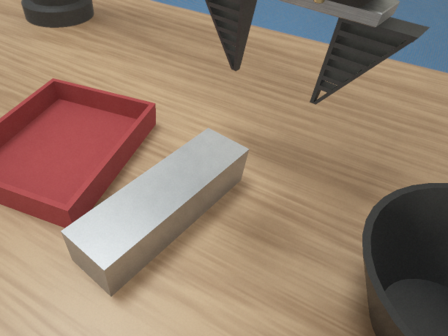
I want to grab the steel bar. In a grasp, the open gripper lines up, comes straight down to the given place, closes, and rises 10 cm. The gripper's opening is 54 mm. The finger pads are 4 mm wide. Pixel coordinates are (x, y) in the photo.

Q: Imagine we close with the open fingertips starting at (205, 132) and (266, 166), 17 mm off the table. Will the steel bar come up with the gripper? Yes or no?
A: No
